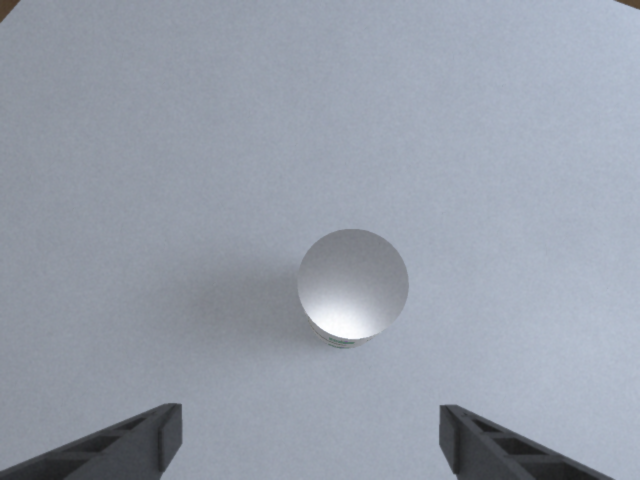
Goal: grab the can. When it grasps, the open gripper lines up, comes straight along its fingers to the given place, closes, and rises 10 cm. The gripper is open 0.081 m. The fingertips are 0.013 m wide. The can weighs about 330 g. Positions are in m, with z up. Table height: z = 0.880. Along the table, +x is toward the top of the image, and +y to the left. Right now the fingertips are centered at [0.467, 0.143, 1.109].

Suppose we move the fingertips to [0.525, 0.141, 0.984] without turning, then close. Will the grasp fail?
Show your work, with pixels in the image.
Open fingertips: [256, 300] and [385, 301]
Their height above the table: 0.104 m
Way in: a finger hits the can at [396, 319].
Answer: Yes.

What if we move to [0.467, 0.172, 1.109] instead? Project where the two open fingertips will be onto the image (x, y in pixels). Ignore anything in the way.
[92, 423] and [347, 424]

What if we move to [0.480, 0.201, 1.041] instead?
[109, 375] and [279, 376]

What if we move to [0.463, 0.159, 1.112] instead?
[126, 435] and [389, 436]
